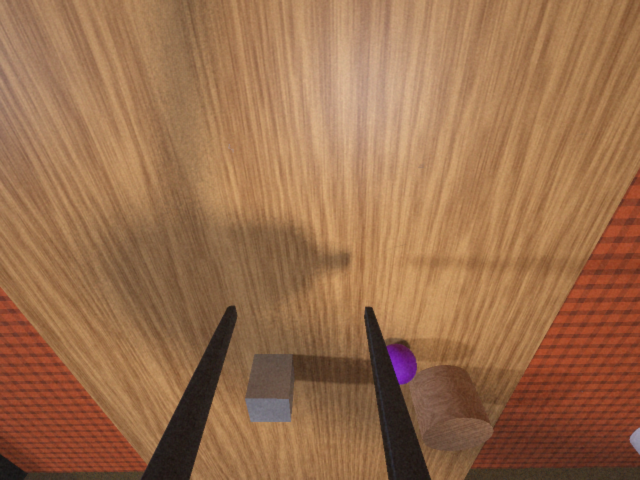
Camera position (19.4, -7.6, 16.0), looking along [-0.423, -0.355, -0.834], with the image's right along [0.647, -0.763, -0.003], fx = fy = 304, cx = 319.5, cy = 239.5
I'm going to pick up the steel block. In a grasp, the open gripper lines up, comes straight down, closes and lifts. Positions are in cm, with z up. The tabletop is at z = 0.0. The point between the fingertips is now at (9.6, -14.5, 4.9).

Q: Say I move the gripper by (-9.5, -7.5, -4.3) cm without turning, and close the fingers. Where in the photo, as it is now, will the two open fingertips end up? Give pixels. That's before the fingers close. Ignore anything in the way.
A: (265, 372) and (342, 373)

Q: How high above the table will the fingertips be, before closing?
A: 0.6 cm

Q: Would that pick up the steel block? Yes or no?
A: No

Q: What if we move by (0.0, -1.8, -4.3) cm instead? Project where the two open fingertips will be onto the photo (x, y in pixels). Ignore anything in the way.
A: (275, 274) and (376, 274)

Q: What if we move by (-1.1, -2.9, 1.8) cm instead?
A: (265, 373) and (394, 374)

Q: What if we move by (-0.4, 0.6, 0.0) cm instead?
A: (222, 309) and (350, 310)

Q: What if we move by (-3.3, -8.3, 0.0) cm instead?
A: (318, 394) and (418, 394)
